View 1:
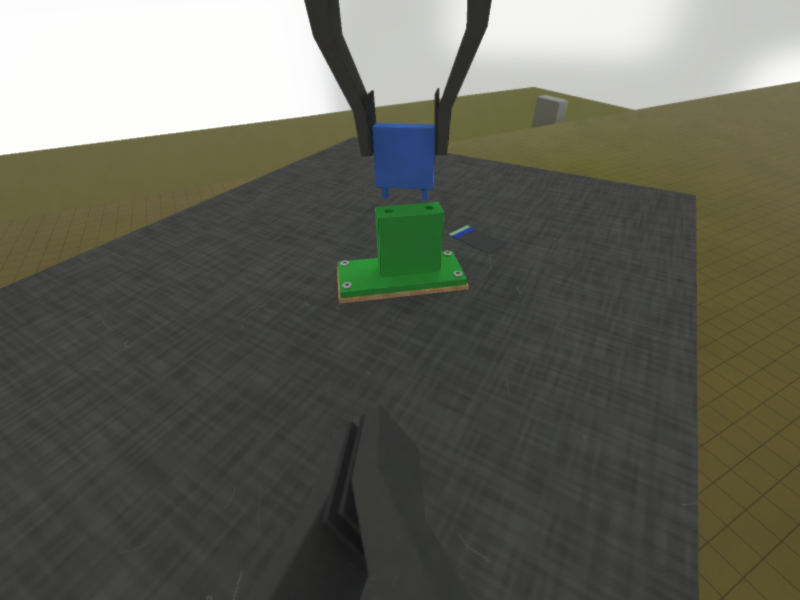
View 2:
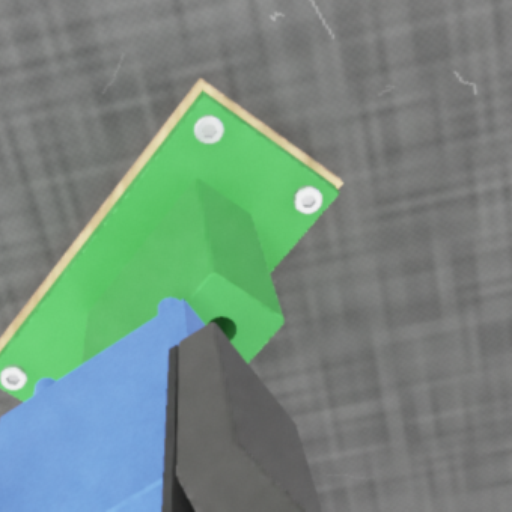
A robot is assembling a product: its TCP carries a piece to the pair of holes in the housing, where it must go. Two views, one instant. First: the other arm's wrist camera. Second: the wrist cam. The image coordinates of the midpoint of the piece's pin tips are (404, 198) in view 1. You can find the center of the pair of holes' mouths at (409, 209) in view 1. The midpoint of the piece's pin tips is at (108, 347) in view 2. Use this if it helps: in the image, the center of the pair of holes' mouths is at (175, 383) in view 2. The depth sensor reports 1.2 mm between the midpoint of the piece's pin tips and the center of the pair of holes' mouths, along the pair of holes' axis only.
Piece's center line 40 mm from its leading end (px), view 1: (404, 139)
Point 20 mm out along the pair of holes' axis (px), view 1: (409, 180)
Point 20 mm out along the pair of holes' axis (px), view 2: (179, 454)
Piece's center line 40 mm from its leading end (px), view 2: (96, 507)
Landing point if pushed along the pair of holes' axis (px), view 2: (108, 343)
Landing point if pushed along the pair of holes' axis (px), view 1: (404, 200)
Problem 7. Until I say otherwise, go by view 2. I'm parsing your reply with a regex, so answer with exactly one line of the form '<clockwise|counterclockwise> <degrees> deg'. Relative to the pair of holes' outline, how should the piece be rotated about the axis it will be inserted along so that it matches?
counterclockwise 18 deg
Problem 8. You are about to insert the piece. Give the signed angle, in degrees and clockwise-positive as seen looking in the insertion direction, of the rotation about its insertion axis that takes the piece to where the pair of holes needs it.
-18°
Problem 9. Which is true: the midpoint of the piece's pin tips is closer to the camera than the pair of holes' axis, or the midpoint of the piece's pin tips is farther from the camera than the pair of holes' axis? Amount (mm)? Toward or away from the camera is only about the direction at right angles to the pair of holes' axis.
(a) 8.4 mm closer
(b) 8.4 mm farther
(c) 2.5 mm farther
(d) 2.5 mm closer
a
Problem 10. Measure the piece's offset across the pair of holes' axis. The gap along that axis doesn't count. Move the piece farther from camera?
Yes
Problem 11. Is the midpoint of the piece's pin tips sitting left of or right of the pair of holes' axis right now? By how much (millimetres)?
Left, 12.4 mm
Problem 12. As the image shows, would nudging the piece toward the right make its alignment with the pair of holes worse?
No
